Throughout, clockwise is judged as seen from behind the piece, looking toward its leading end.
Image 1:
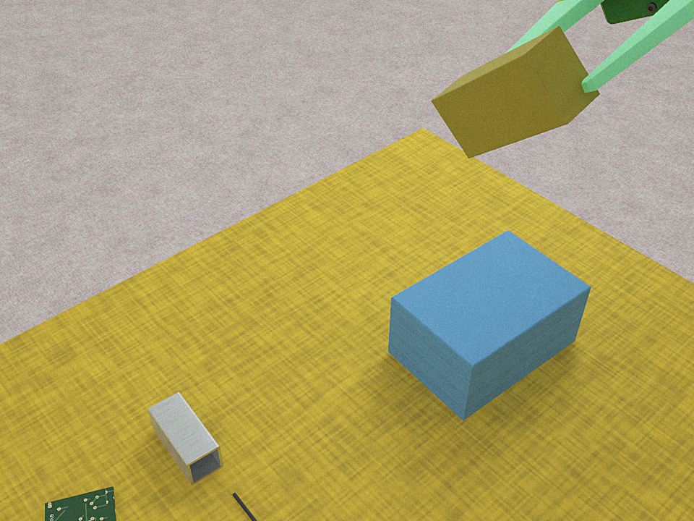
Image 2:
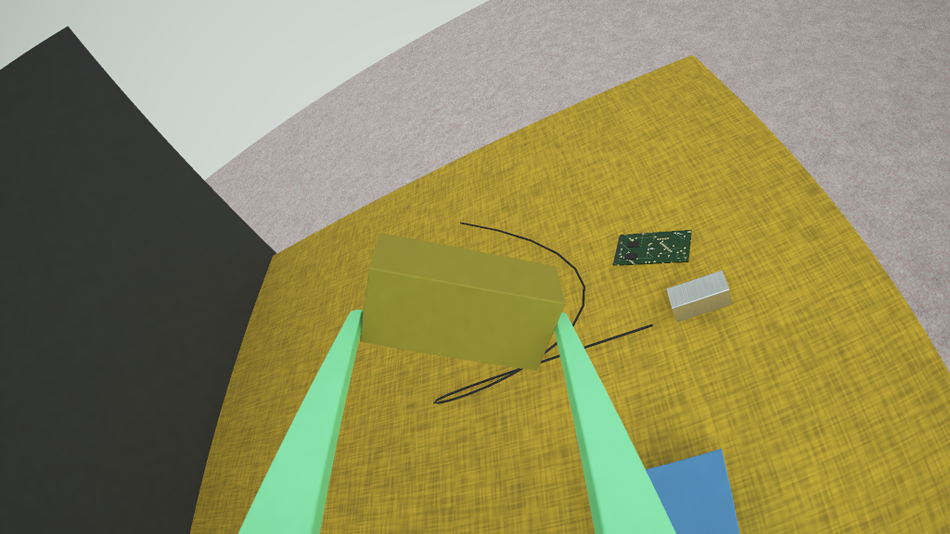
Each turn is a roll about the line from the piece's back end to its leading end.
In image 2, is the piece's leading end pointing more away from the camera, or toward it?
Away
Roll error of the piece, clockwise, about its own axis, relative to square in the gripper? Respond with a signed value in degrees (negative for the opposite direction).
12
